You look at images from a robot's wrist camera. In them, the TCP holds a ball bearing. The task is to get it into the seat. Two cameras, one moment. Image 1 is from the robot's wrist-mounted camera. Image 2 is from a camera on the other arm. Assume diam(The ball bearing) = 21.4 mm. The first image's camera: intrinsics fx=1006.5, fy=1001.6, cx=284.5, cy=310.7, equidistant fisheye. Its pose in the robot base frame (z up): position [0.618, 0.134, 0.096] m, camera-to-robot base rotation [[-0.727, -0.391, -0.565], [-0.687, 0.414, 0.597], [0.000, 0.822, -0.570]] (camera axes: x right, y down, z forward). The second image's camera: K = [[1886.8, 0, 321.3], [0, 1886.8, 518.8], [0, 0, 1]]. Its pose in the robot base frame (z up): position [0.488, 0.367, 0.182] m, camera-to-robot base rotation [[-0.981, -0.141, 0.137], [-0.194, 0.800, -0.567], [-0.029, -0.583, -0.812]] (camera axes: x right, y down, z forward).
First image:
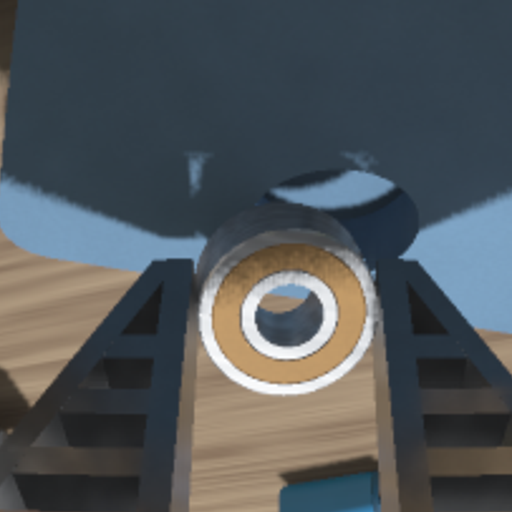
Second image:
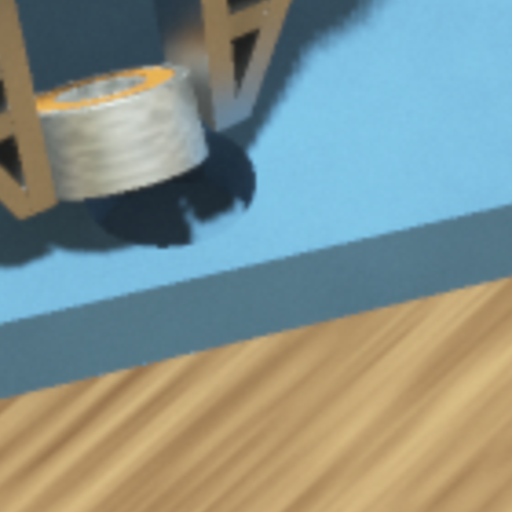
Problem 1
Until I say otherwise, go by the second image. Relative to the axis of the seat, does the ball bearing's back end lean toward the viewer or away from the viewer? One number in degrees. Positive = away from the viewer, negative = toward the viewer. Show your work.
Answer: If it were straight, the ball bearing would be seen about 47° from end-on
It's seen about 78° from end-on
Its back end leans 78 - 47 = 31° away from the viewer, so its leading end points toward the viewer
So: 31
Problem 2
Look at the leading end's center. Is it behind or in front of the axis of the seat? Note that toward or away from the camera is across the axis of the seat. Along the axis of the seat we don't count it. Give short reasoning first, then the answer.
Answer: The second image: leading end at (121, 171), seat at (169, 184)
The first image: leading end at (279, 282), seat at (334, 227)
Let g be the gap along the axis, d the offset away from the second image's camera, and s the offset to the right in the second image
s ≈ -5.7 mm
In the second image it looks 2.2 mm out along the axis: 0.72 g + 0.69 d + 0.01 s = 2.2
In the first image it looks 6.7 mm out along the axis: 0.77 g - 0.57 d + 0.29 s = 6.7
Solving: g = 7.5 mm, d = -4.5 mm
So: in front
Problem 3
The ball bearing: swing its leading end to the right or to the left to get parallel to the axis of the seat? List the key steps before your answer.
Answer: Leading end at (121, 171)
10 mm back along its center line: (101, 90)
If it were straight, that would be at (111, 109)
The difference has a component of 8.4 px to the left
At about 8.5 px/mm, that's 8.4 / 8.5 = 1.0 mm
Its back end leans asin(1.0 / 10) = 6° that way, so its leading end points to the right
So: left
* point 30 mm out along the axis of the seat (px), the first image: (342, 434)
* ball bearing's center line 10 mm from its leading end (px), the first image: (289, 315)
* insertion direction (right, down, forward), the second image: [0.03, 0.58, 0.81]
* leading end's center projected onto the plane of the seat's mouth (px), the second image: (128, 216)
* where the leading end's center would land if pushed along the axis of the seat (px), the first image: (280, 236)
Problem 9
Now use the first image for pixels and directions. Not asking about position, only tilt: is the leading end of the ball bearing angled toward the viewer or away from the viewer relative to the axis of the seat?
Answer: away
